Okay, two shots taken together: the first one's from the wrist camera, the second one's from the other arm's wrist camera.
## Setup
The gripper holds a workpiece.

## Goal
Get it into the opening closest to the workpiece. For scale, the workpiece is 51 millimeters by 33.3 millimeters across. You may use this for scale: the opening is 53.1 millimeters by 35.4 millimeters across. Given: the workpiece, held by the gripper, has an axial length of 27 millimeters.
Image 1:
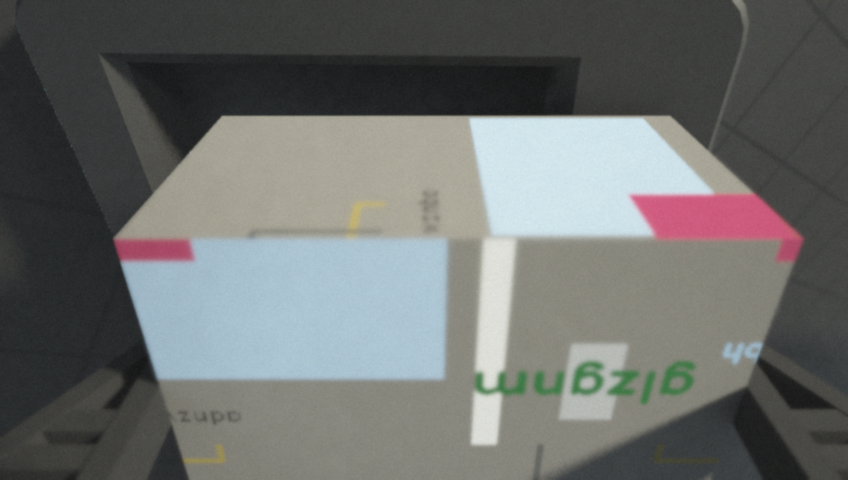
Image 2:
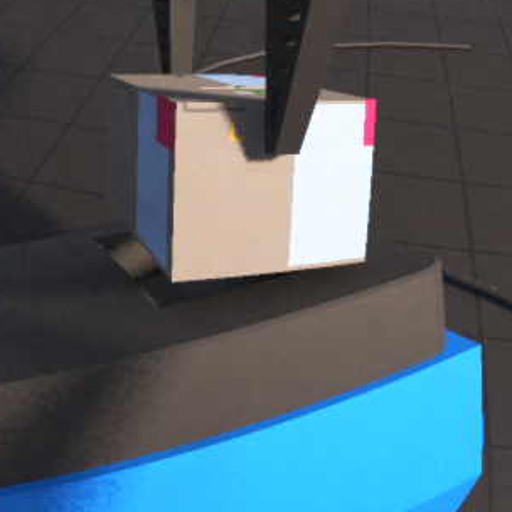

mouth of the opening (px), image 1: (349, 194)
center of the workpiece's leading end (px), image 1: (443, 241)
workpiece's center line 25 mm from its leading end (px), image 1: (451, 381)
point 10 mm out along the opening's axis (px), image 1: (334, 240)
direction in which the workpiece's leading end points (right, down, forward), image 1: [0.00, -0.51, 0.86]
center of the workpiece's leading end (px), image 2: (218, 228)
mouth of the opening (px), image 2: (209, 247)
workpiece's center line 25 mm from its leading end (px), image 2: (223, 98)
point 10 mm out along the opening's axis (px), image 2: (202, 201)
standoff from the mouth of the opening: 7 mm
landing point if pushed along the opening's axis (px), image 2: (223, 263)
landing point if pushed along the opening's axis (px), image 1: (447, 208)
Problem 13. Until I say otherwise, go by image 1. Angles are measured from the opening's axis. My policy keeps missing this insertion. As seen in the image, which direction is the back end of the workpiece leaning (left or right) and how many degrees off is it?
Right, 3 degrees
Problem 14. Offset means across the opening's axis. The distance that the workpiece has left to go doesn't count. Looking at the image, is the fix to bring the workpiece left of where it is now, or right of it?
The fix is to bring it left.
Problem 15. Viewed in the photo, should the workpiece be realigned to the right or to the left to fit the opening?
Left
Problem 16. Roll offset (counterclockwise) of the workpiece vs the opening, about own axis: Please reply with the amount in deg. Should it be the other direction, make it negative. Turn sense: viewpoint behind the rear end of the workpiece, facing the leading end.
-1
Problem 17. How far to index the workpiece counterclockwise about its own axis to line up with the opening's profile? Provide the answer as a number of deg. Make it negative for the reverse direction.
1
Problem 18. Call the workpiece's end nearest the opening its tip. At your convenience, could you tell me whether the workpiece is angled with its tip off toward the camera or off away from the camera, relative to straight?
Away
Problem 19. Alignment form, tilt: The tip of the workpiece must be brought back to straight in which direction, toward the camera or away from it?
The tip must be brought back 10° toward the camera.
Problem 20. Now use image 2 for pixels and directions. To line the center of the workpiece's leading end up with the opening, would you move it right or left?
left
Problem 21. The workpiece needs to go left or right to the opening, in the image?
Left
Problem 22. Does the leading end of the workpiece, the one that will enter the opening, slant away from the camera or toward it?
away
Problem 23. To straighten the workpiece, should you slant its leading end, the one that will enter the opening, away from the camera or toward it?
toward
